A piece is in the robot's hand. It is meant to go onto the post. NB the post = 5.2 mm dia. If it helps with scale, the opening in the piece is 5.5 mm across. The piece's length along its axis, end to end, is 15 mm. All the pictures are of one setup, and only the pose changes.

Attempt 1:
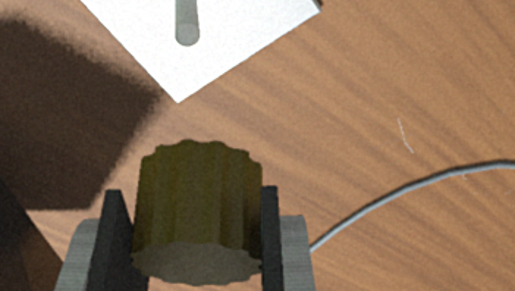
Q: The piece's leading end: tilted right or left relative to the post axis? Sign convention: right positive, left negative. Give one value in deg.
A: 6
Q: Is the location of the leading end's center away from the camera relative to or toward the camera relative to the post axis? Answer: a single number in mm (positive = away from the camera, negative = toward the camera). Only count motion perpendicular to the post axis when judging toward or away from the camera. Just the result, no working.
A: 8.9

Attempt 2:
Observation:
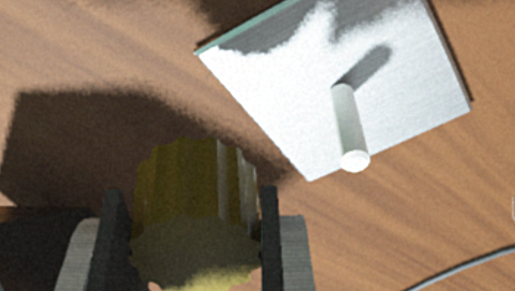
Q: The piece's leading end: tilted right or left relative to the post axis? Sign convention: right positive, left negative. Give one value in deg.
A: -3
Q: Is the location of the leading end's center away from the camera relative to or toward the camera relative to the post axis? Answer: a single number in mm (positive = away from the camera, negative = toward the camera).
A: -6.4

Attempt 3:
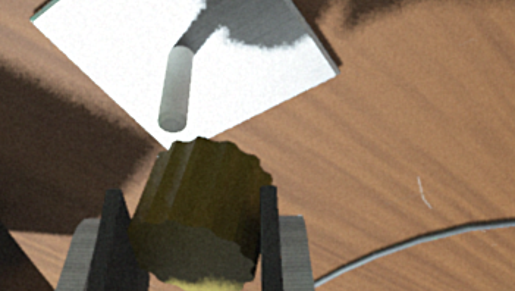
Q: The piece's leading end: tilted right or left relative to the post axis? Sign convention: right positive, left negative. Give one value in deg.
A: 11
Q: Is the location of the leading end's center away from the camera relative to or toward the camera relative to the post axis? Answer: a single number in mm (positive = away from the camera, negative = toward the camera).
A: 2.9

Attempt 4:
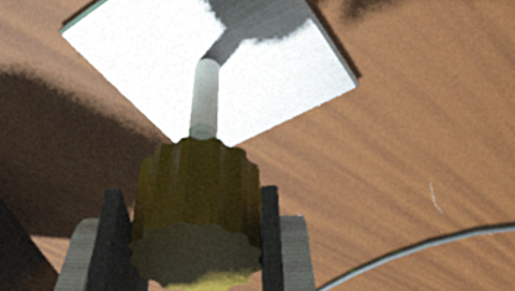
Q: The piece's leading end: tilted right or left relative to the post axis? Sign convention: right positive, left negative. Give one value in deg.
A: 0
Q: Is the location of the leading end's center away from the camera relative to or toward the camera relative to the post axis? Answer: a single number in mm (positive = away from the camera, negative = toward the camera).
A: 0.0

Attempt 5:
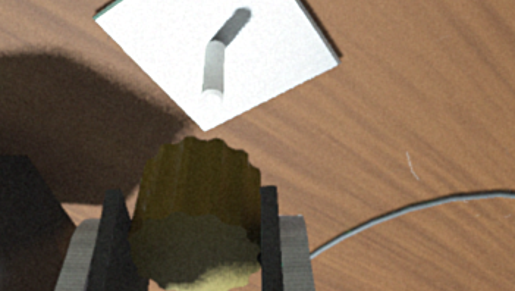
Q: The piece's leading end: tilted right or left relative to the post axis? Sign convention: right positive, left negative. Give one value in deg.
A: 2
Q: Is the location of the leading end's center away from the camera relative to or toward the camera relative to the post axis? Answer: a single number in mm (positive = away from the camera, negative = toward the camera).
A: -9.1

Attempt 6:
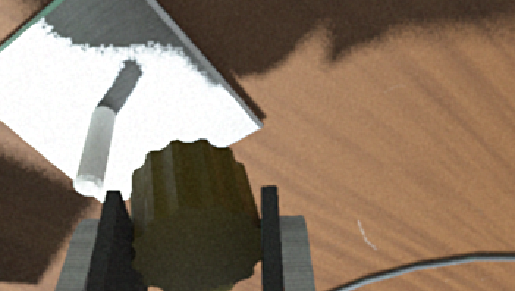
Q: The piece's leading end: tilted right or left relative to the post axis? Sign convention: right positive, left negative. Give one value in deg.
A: -5
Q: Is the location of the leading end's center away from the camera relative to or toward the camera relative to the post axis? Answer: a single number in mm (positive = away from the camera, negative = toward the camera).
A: -5.7

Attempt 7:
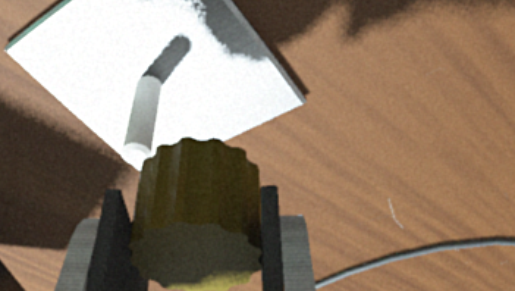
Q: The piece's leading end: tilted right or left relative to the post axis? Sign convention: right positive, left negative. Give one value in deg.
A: 0
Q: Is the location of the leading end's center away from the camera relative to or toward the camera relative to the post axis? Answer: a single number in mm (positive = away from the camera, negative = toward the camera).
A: -3.5

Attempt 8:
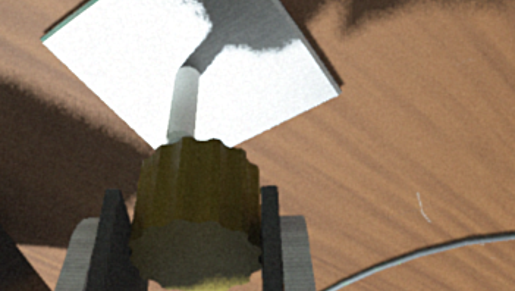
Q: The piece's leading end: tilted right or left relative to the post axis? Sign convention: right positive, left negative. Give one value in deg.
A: 0
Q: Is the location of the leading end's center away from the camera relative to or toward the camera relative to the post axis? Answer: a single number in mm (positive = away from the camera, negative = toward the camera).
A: -0.6
